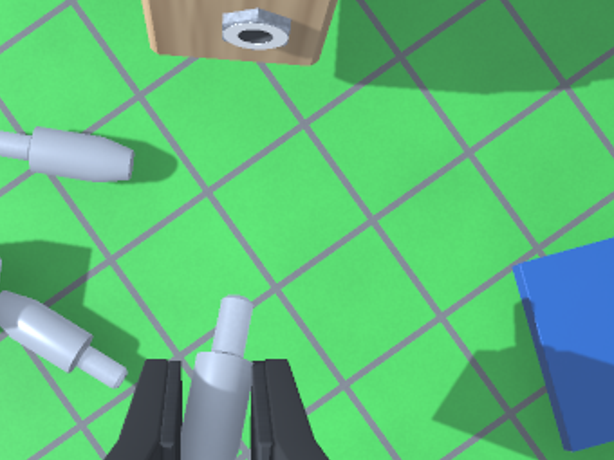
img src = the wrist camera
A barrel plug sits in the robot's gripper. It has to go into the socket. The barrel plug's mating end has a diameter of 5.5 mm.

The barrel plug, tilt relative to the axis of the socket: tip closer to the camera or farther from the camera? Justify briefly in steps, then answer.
If it were straight, the barrel plug would be seen about 84° from end-on
It's seen about 74° from end-on
Its back end leans 84 - 74 = 10° closer to the camera, so its tip points farther from the camera
Answer: Farther
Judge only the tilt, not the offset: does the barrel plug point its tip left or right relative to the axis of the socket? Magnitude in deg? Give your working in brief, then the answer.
Tip at [238, 298]
20 mm back along its center line: [215, 412]
If it were straight, that would be at [229, 415]
The difference has a component of 13.8 px left
At about 5.97 px/mm, that's 13.8 / 5.97 = 2.3 mm
Its back end leans asin(2.3 / 20) = 7° that way, so its tip points right
Answer: 7° right
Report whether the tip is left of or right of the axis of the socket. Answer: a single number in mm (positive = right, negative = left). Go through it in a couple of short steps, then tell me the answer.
Tip at [238, 298], socket at [255, 36]
Gap along the axis ≈ 45.3 mm
Pushed straight in, it lands at [258, 34]
Its miss has a component of 2.9 px right
Scale that way ≈ 5.83 px/mm
Offset = 2.9 / 5.83 = 0.5 mm
Answer: +0.5
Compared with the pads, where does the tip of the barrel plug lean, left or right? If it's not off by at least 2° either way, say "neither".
Right
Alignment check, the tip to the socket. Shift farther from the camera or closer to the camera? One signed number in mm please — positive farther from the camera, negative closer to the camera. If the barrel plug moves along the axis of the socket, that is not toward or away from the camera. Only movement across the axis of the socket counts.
+0.9
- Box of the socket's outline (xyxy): [237, 29, 273, 43]
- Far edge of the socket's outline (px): [254, 43]
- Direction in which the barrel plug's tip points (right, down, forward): [0.19, -0.96, 0.19]
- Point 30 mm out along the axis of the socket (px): [242, 209]
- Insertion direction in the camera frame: [0.08, -1.00, 0.02]
